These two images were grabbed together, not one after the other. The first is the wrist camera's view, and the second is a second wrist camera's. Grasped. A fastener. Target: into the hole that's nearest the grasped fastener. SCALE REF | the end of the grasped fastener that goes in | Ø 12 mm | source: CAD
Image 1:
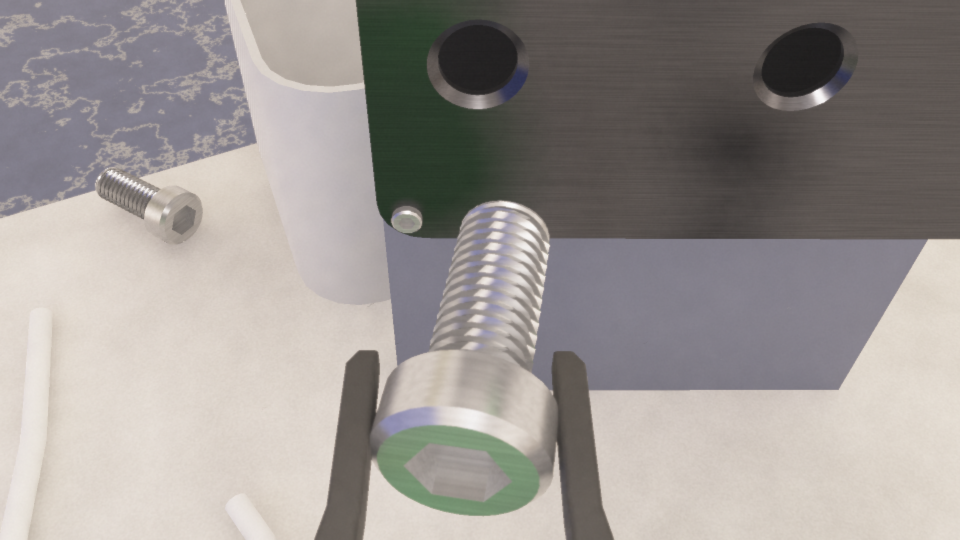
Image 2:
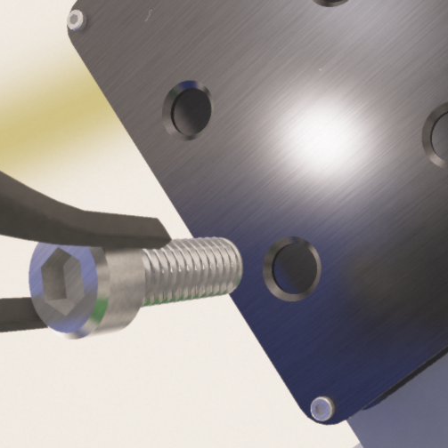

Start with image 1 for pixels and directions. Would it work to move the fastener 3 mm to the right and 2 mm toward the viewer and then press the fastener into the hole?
Not yet. That move goes the wrong way. Swing the fastener's tail end 10 degrees to the right and 3 degrees away from the viewer, pivoting on its tip. Shift the fastener 3 mm to the left and 2 mm toward the viewer. Then guide it straight in.
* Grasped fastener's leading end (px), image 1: (505, 233)
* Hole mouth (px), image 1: (478, 66)
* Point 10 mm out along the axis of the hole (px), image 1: (478, 103)
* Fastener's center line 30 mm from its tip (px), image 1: (466, 426)
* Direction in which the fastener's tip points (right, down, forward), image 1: [0.15, -0.69, 0.70]
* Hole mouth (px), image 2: (291, 268)
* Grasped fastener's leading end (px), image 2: (221, 266)
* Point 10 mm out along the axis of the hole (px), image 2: (271, 268)
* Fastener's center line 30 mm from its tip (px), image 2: (92, 278)
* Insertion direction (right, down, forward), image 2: [0.31, 0.04, 0.95]
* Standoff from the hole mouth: 36 mm
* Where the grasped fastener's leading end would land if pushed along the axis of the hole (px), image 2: (304, 267)
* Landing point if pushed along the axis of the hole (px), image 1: (497, 76)
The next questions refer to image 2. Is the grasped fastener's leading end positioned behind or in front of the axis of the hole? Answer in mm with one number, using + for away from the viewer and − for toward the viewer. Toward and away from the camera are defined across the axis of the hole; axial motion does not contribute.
-4
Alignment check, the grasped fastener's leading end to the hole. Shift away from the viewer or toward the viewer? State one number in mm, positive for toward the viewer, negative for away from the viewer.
-4
